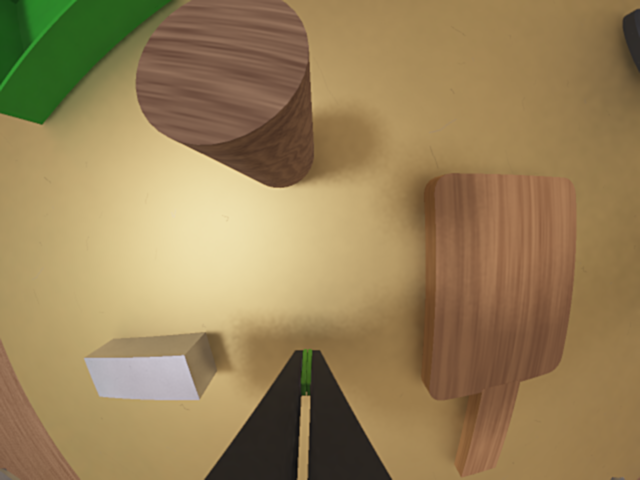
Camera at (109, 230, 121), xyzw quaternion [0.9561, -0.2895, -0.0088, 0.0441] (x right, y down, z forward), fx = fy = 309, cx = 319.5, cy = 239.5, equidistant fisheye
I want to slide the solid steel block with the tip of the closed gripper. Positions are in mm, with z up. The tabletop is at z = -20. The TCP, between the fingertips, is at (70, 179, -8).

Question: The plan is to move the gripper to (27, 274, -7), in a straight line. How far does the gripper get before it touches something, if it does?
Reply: All the way

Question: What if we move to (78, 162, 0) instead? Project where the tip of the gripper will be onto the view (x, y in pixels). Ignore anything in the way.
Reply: (344, 380)

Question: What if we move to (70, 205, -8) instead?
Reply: (274, 310)

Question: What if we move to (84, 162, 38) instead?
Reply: (369, 428)

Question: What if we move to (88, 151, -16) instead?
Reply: (369, 369)
